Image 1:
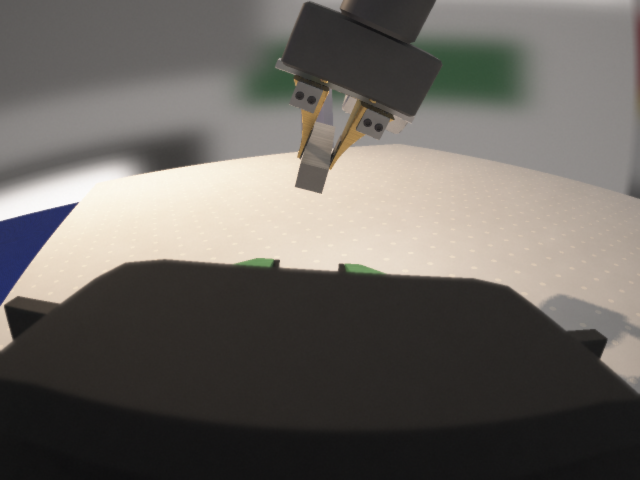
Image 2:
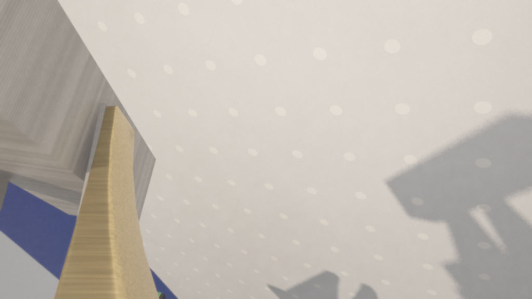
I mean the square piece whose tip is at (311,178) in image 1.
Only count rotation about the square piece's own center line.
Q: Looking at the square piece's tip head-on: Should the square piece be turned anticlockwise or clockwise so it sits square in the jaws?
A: Clockwise

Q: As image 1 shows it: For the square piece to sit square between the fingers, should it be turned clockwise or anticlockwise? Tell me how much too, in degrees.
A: 8 degrees clockwise

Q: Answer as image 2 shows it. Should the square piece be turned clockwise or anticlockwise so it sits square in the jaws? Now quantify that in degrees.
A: 8 degrees anticlockwise
